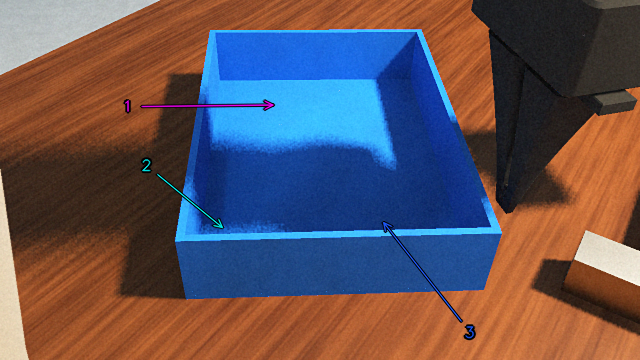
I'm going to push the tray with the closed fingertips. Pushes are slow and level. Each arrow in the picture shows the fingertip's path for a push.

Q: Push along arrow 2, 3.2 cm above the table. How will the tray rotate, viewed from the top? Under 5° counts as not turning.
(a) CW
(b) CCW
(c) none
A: b

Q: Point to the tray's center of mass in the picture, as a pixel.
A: (324, 150)
